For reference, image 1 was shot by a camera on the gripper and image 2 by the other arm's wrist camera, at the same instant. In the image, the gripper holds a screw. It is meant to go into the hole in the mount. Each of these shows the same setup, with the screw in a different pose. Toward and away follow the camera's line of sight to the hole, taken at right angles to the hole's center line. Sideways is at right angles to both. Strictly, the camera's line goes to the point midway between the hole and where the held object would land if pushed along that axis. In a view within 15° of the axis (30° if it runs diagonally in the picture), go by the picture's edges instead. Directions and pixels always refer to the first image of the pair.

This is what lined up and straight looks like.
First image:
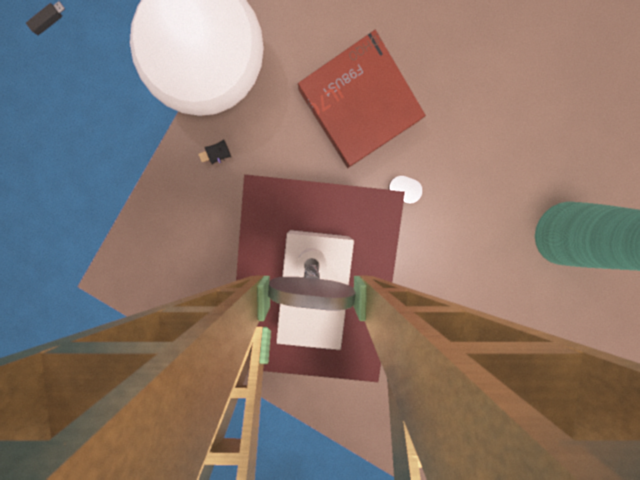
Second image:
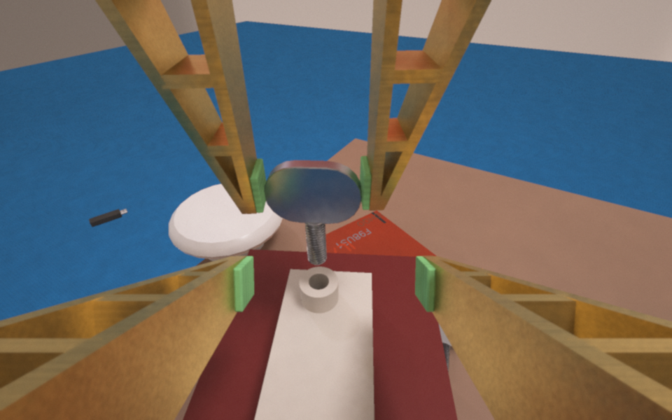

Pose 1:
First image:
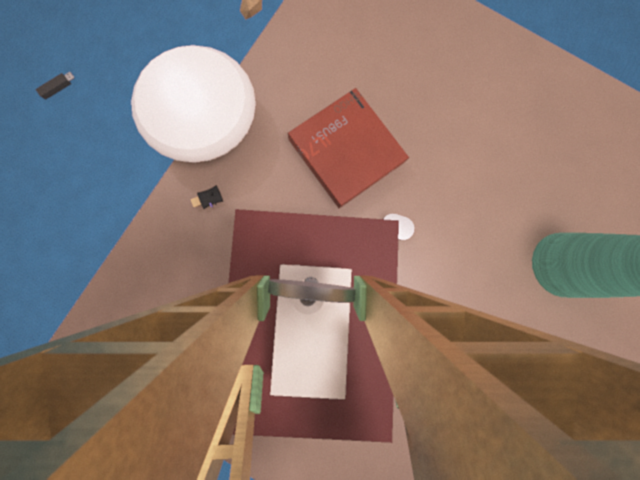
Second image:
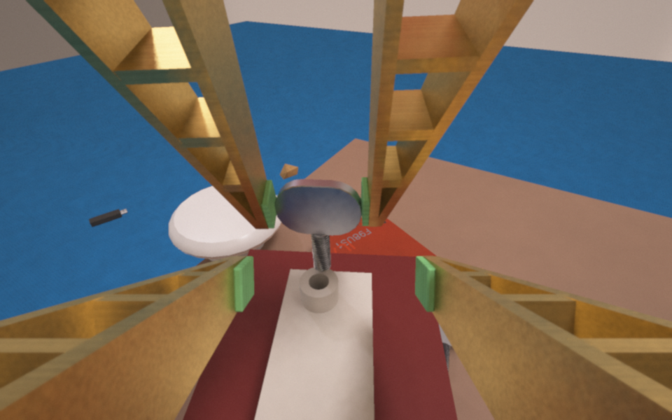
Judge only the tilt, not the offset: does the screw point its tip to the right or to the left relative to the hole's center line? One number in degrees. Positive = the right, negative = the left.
1
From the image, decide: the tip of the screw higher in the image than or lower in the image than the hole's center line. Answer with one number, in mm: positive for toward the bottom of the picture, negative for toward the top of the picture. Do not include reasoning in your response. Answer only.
-7
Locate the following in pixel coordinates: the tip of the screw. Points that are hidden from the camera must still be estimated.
(310, 284)
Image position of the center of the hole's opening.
(308, 297)

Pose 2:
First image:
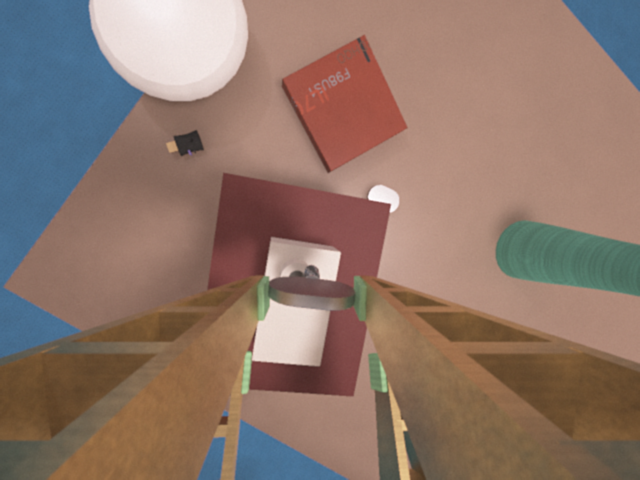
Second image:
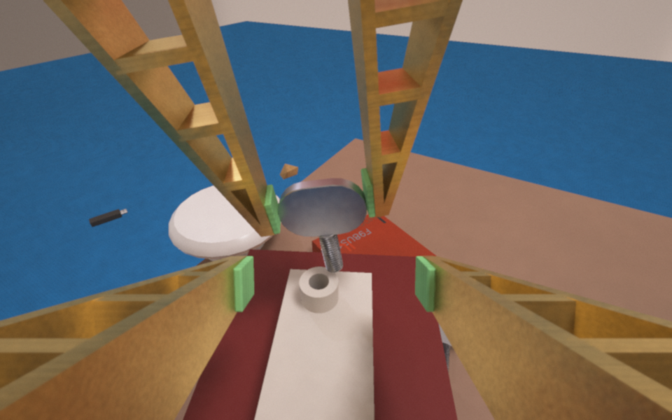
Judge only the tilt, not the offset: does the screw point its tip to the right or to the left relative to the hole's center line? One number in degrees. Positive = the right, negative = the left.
7
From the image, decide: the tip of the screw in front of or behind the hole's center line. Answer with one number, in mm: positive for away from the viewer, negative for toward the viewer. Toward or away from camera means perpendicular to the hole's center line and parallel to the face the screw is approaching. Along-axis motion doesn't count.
-2
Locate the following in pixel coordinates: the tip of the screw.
(311, 271)
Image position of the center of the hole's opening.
(296, 278)

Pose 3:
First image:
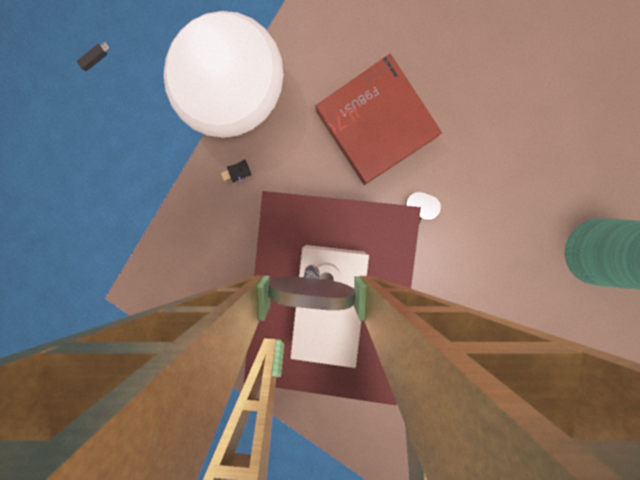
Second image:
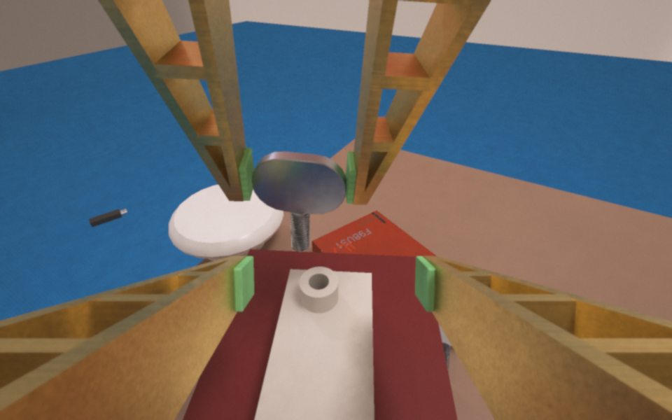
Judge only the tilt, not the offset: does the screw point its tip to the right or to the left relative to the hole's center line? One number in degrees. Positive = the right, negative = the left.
-4
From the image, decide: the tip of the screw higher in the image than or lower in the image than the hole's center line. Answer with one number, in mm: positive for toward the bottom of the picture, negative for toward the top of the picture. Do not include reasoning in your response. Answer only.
-7
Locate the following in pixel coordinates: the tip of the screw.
(311, 271)
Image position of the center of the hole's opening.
(326, 280)
